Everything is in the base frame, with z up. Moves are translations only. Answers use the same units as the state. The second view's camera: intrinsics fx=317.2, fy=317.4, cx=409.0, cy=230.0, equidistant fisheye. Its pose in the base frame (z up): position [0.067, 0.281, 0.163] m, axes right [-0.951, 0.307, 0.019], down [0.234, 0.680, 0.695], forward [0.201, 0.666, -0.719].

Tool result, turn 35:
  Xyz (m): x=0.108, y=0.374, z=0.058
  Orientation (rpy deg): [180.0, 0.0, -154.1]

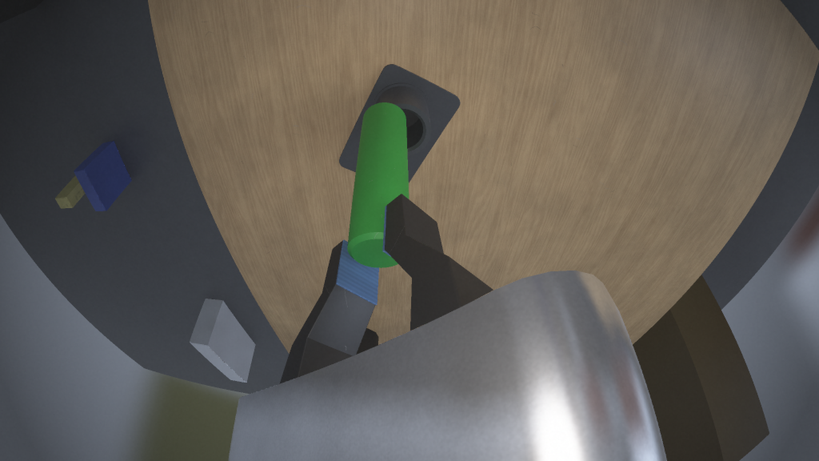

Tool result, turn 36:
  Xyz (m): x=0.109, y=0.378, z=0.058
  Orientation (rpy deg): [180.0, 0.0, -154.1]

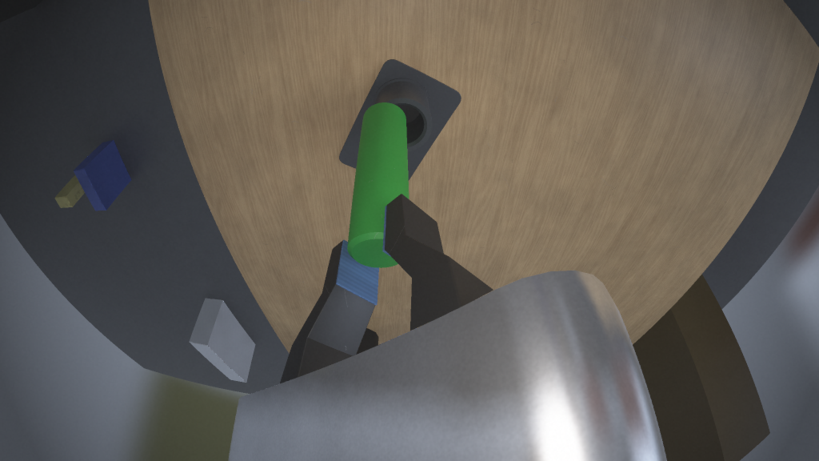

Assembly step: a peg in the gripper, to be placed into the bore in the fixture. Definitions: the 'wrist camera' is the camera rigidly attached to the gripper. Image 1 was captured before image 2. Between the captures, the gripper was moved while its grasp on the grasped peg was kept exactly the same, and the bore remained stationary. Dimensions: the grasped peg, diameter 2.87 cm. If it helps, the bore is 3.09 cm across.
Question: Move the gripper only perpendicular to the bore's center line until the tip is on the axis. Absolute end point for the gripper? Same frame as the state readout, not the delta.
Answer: x=0.100, y=0.389, z=0.058
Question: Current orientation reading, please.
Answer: [180.0, 0.0, -154.1]
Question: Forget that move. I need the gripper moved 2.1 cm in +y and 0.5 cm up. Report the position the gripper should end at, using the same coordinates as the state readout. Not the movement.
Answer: x=0.109, y=0.399, z=0.063
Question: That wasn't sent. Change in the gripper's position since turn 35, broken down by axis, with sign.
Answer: x=0.001, y=0.004, z=0.000
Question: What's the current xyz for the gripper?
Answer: x=0.109, y=0.378, z=0.058
